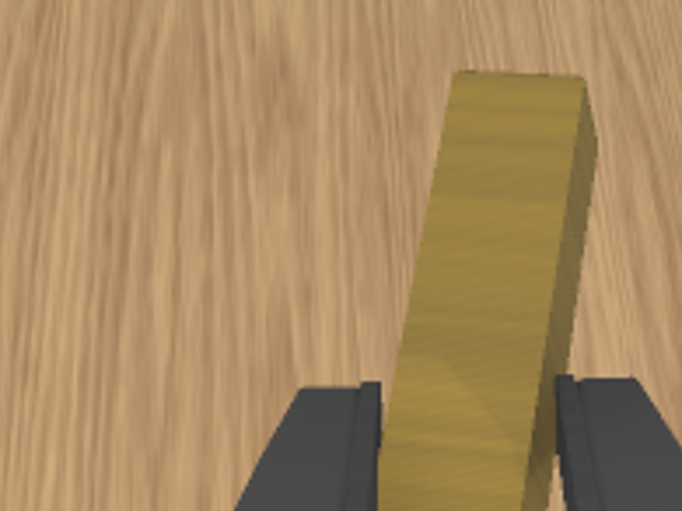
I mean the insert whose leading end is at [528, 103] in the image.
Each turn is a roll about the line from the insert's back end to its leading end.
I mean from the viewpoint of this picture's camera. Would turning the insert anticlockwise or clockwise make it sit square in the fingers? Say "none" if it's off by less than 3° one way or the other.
clockwise
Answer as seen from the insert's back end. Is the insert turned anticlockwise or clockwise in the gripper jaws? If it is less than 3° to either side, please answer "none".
anticlockwise
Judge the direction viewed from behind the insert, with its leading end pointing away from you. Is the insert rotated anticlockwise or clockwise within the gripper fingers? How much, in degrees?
9° anticlockwise
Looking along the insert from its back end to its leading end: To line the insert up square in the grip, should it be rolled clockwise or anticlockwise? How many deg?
9° clockwise
